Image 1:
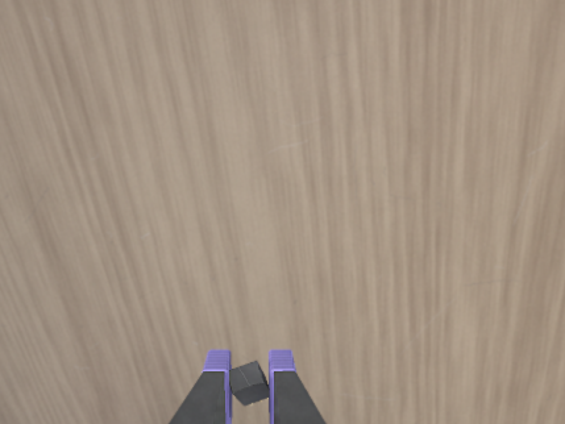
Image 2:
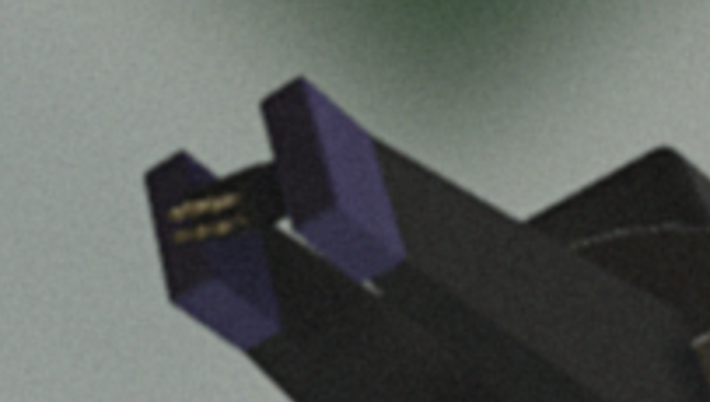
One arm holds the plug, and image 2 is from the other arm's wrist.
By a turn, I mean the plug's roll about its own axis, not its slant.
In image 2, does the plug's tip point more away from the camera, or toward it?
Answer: Toward
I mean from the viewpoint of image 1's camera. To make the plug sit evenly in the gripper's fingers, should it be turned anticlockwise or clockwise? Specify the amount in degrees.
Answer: 18° clockwise
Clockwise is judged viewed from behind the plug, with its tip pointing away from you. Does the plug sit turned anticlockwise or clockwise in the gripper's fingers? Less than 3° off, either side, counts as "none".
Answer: Anticlockwise
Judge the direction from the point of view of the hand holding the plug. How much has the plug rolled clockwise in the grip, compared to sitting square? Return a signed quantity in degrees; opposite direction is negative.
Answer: -18
